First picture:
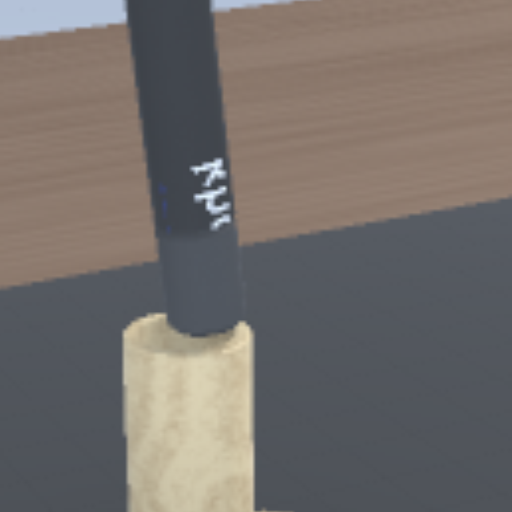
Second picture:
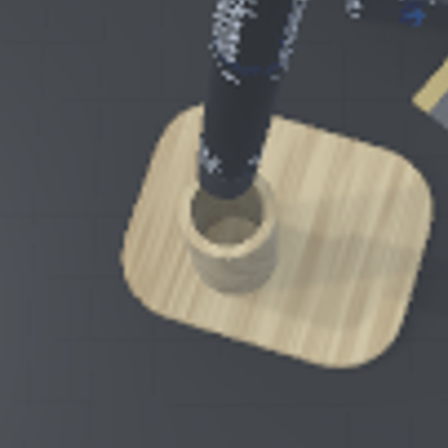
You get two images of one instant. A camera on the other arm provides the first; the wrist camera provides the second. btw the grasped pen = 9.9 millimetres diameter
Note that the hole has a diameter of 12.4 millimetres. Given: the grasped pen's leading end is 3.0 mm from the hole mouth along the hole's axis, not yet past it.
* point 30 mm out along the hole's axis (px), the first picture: (180, 99)
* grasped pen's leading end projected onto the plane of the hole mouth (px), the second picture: (226, 176)
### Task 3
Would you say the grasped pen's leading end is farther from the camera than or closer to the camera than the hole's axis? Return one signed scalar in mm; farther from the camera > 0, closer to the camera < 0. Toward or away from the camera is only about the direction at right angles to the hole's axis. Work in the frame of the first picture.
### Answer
-5.0
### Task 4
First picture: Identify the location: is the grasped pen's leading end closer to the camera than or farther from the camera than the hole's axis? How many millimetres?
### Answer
5.0 mm closer
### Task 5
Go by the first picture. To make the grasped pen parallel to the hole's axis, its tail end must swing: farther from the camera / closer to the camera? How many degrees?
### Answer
2° farther
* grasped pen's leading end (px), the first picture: (207, 323)
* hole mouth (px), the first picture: (186, 332)
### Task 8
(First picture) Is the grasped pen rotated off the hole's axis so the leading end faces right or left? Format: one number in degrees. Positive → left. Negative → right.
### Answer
-5
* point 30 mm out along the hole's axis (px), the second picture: (218, 158)
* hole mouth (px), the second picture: (227, 209)
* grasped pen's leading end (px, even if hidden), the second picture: (225, 172)
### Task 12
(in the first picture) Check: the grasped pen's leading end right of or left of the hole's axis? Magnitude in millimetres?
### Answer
2.6 mm right
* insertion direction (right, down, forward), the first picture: [0.05, 0.92, 0.38]
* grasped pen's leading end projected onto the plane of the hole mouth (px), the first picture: (207, 346)
